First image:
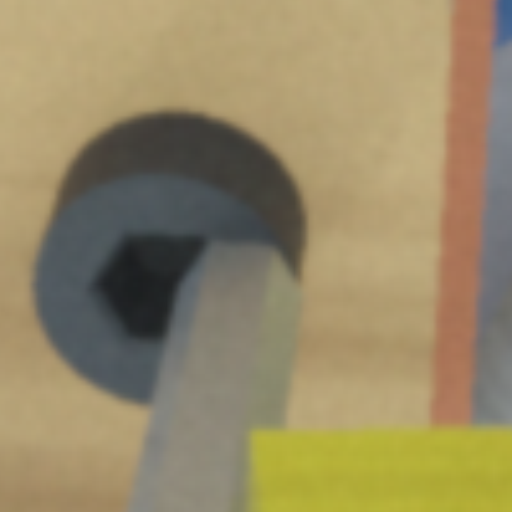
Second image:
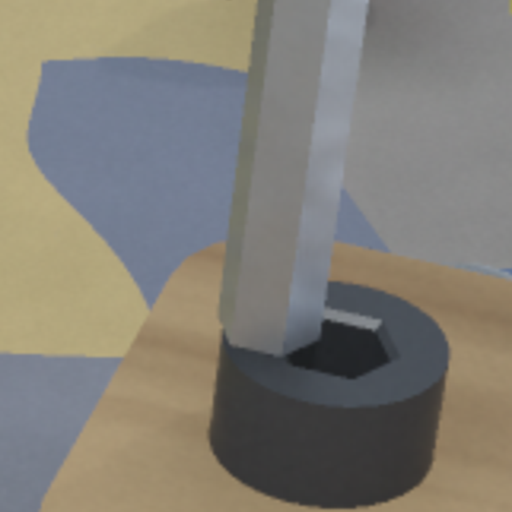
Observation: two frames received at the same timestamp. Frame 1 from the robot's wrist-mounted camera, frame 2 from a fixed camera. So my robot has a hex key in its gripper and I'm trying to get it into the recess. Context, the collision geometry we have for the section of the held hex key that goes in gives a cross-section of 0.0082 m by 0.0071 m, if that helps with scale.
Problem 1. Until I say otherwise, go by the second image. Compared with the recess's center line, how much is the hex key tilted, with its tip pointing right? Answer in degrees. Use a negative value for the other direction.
0

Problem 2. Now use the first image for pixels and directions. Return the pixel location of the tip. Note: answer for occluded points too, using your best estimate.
(242, 287)

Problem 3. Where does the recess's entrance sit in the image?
(163, 294)

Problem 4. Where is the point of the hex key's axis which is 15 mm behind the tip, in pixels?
(219, 409)

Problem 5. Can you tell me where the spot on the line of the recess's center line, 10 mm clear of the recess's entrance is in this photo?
(144, 373)

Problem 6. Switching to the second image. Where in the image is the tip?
(267, 332)

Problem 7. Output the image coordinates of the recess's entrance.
(335, 342)

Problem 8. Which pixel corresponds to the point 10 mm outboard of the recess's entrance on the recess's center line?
(351, 234)

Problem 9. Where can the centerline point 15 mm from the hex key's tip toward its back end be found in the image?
(289, 169)

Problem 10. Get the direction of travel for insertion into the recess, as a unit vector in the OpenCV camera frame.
[-0.01, 0.79, 0.62]

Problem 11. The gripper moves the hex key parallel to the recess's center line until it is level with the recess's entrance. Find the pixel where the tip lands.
(267, 334)

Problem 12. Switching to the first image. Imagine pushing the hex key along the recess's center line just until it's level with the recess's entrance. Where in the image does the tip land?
(242, 286)
